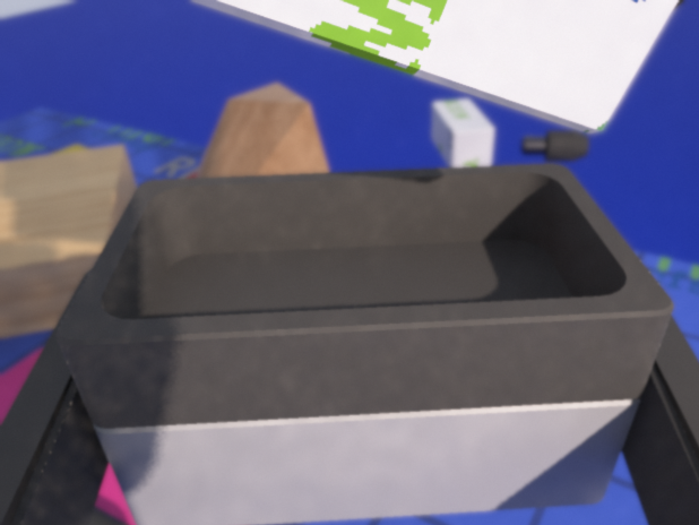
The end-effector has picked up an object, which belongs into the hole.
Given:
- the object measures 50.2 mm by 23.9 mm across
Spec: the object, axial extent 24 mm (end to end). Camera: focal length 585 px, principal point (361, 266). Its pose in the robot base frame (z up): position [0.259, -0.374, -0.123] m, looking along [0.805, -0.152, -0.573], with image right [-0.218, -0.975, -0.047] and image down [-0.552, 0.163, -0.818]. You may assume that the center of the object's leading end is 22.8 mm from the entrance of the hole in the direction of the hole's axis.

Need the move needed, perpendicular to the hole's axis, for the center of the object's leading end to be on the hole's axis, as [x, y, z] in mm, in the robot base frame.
[-0.2, -1.5, 0.0]
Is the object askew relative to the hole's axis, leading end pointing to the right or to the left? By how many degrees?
22 degrees left
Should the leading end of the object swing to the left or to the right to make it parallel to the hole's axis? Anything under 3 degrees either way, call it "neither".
right
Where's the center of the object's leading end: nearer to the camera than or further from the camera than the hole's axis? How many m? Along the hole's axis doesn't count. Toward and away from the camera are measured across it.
0.000 m
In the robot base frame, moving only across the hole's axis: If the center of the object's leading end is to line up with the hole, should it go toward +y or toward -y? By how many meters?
0.002 m -y
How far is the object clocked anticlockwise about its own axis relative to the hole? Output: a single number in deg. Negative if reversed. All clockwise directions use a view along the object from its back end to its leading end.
12
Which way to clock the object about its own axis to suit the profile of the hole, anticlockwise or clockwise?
clockwise
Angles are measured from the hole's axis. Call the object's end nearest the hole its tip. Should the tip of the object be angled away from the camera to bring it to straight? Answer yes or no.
yes
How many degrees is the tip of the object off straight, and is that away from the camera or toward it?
5°, toward the camera
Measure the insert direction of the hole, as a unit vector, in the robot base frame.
[0.01, 0.03, -1.00]
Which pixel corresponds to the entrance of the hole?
(361, 232)
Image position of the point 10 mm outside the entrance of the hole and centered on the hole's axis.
(359, 153)
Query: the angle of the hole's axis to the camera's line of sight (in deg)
58
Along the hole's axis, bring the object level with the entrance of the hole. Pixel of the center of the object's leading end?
(348, 233)
